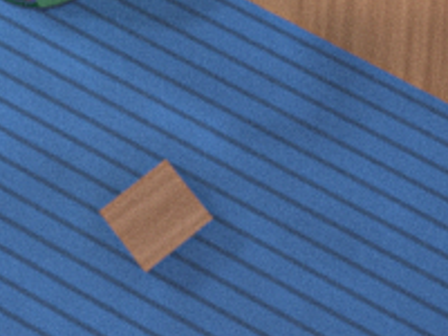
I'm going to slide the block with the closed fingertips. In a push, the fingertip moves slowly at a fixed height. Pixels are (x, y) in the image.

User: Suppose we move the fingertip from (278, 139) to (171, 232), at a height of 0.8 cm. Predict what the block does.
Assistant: It slides, and turns clockwise by about 40° (seen from above).
